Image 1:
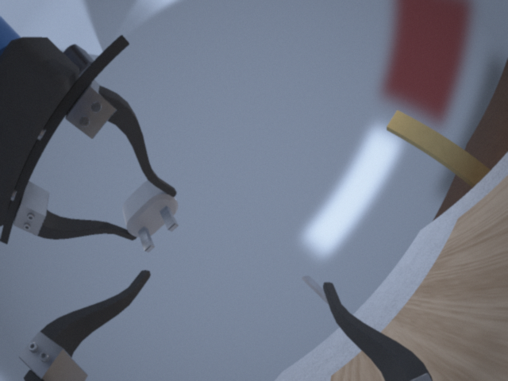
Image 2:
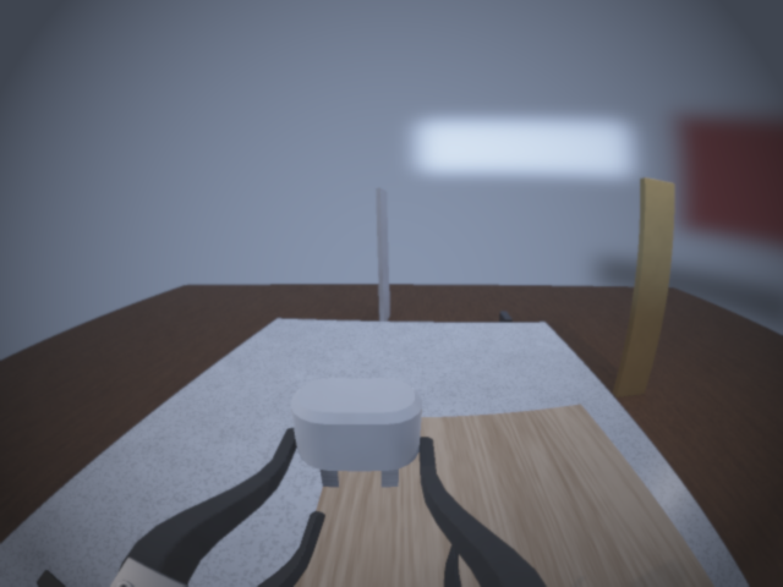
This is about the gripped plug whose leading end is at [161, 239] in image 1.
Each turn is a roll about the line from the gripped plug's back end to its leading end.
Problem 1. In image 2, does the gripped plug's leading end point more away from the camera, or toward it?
away
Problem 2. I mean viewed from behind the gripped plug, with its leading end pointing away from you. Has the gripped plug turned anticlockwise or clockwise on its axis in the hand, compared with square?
anticlockwise
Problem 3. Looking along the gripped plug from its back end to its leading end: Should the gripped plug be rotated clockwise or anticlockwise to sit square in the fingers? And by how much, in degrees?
clockwise, 6°
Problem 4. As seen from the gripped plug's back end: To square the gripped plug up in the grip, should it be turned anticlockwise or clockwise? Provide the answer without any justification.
clockwise
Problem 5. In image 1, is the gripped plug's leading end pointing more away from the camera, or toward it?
toward
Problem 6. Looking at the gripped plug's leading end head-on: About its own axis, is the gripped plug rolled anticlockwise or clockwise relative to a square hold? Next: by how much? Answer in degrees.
clockwise, 6°
